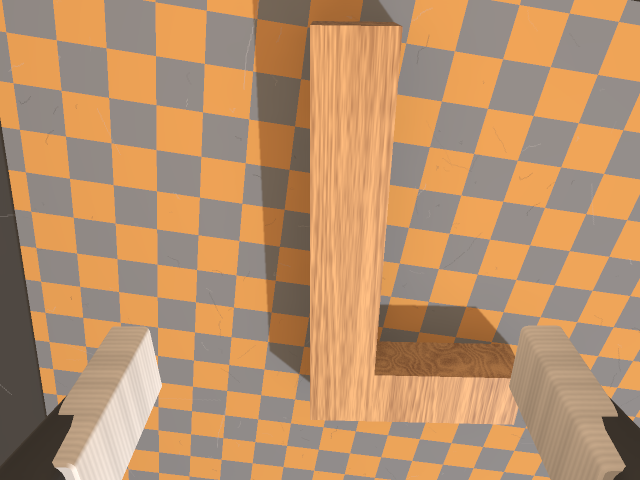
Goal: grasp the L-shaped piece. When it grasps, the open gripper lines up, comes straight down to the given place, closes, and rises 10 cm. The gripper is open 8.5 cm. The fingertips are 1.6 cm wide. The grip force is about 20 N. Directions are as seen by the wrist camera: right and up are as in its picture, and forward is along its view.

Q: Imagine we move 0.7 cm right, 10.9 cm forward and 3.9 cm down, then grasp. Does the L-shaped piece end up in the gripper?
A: No
